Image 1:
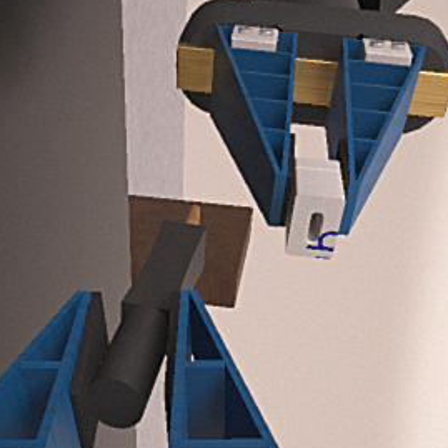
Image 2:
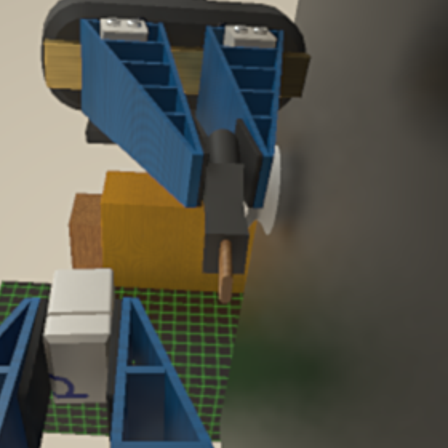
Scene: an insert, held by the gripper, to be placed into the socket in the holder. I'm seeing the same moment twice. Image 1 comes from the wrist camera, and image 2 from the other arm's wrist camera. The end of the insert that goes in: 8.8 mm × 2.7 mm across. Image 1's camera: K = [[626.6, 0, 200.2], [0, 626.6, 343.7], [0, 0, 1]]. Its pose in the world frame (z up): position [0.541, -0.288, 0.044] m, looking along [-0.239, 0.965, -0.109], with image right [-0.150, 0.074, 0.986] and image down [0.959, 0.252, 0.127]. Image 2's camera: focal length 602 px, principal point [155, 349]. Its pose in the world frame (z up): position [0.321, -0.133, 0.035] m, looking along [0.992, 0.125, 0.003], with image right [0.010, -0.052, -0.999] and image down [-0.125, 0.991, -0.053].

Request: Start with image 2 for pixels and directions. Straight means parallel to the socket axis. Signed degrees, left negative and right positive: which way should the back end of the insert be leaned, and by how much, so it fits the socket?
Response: -6°
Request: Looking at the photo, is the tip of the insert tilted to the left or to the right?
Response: To the left.
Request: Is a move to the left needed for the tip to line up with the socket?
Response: Yes
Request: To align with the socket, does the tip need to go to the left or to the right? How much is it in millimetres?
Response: Left, 33.4 mm
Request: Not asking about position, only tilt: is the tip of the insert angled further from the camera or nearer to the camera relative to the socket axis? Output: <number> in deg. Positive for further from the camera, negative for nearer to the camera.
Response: 3
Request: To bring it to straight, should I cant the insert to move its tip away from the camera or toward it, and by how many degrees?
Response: Tip toward the camera, 3°
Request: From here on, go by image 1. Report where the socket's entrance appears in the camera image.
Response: [314, 228]
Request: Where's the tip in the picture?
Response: [194, 218]
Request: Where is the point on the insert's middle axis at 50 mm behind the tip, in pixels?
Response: [148, 325]
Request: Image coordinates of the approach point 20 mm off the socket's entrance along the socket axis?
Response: [317, 269]
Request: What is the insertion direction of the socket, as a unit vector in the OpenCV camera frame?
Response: [0.09, -0.66, 0.74]
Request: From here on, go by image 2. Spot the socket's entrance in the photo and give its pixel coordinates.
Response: [86, 304]
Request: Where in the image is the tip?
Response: [226, 289]
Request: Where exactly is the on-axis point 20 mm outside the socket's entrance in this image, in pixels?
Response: [90, 258]
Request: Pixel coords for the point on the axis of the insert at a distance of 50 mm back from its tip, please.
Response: [223, 185]
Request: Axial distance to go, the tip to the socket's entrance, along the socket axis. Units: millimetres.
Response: 3.2 mm
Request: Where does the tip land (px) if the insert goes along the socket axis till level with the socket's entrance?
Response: [227, 297]
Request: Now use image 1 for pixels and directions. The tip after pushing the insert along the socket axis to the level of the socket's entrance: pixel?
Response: [195, 212]
